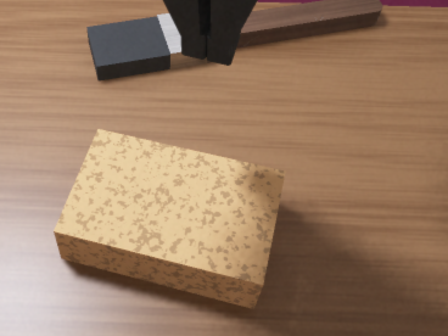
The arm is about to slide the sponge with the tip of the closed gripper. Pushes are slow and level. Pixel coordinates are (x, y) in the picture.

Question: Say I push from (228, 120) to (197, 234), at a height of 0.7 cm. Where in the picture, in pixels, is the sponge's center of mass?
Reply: (172, 215)

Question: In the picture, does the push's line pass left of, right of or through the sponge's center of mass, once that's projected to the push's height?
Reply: Right of it

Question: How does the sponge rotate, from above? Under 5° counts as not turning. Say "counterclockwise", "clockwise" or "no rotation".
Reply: clockwise
